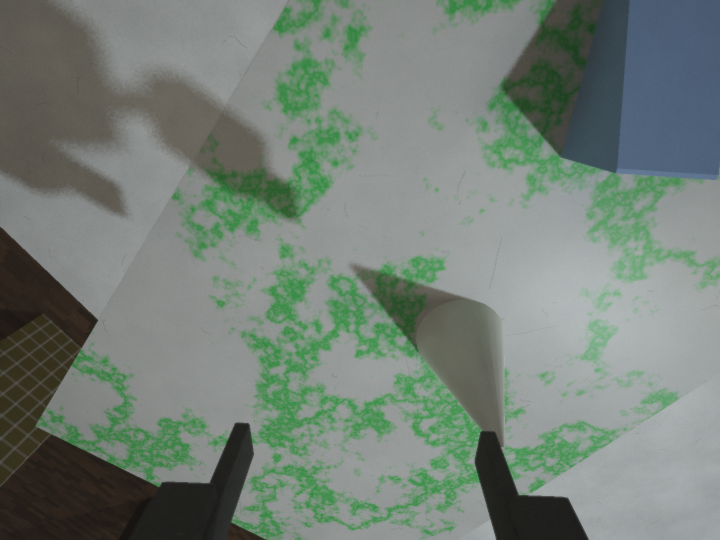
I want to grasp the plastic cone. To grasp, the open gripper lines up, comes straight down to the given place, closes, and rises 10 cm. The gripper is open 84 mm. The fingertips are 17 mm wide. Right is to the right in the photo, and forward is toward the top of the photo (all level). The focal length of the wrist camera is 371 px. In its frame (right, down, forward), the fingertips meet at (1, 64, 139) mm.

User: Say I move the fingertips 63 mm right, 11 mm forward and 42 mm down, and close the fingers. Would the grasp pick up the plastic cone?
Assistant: No.

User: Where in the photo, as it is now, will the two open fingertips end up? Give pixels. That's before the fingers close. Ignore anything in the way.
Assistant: (411, 349) and (594, 354)

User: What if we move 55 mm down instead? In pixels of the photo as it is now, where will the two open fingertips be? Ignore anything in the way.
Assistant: (284, 348) and (448, 353)

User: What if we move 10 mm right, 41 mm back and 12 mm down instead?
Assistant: (292, 482) and (479, 489)

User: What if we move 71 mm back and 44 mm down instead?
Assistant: (290, 463) and (439, 469)

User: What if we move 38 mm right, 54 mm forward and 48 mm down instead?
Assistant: (356, 258) and (552, 263)
